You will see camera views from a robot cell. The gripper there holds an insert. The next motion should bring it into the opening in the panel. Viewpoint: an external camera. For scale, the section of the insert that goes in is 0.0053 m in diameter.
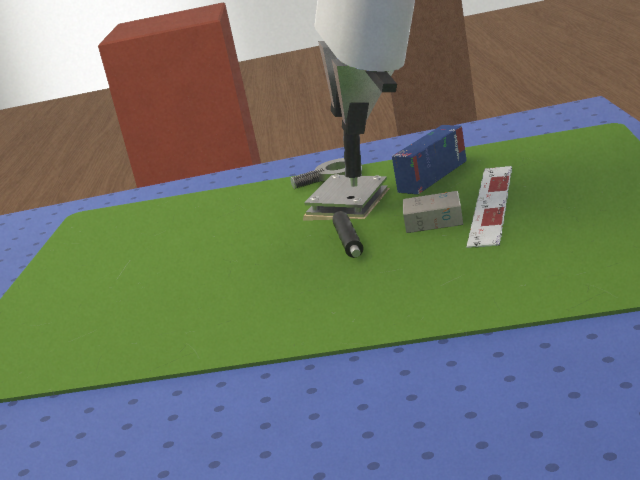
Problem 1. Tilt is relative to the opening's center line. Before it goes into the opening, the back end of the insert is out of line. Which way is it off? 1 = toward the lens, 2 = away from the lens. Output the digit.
2
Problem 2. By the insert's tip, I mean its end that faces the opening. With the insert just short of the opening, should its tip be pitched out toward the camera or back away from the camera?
Back away from the camera
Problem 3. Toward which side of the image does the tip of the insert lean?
Left
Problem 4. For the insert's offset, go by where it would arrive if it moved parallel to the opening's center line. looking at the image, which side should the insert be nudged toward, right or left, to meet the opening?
left
